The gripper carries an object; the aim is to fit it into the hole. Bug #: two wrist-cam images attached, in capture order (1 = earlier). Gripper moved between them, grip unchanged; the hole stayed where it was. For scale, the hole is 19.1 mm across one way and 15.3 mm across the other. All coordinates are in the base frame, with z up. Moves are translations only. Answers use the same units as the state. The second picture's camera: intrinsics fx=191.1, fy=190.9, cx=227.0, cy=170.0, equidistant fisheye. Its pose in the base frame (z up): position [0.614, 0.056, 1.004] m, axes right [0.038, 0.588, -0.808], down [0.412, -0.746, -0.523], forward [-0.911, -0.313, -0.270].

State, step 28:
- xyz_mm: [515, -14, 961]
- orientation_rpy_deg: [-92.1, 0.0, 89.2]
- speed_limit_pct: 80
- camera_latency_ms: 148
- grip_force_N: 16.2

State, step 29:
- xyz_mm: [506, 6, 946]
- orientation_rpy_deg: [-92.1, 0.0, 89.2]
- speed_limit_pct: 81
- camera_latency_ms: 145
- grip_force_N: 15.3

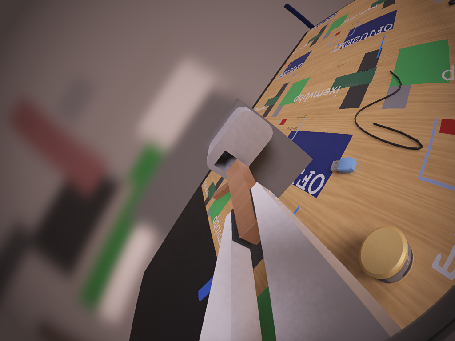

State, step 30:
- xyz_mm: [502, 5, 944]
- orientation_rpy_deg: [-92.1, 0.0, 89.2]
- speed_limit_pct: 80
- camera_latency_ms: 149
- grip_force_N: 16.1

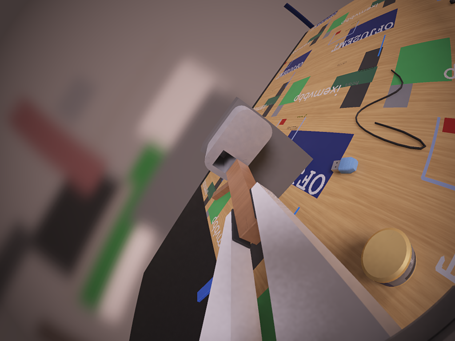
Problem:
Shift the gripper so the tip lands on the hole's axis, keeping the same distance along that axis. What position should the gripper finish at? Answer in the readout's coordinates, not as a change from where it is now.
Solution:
[502, 3, 959]
